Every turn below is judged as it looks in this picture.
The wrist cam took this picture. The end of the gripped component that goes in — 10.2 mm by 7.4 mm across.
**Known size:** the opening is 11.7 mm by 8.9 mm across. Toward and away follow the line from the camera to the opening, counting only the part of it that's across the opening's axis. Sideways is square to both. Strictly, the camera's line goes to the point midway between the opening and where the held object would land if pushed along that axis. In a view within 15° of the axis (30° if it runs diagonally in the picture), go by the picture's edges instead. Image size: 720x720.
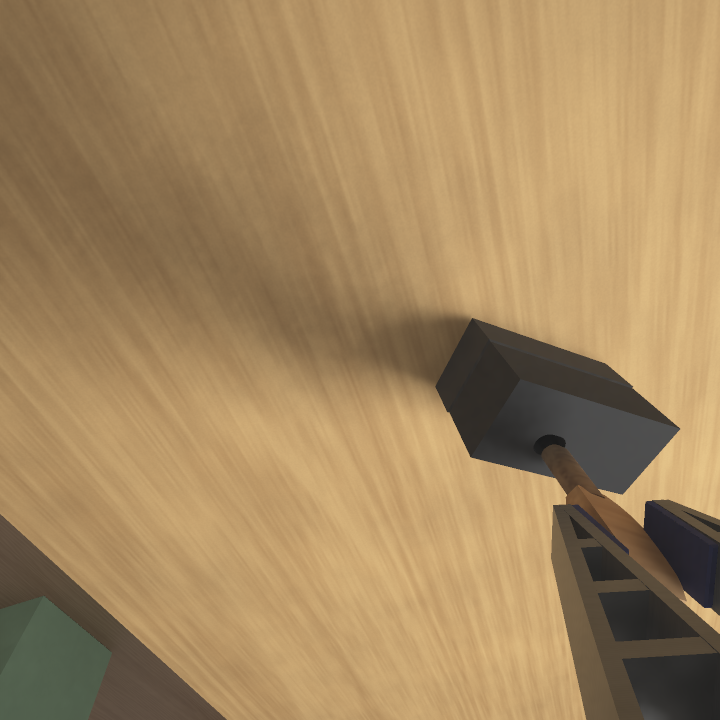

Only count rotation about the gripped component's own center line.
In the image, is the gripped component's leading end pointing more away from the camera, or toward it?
away
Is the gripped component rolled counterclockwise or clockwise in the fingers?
clockwise
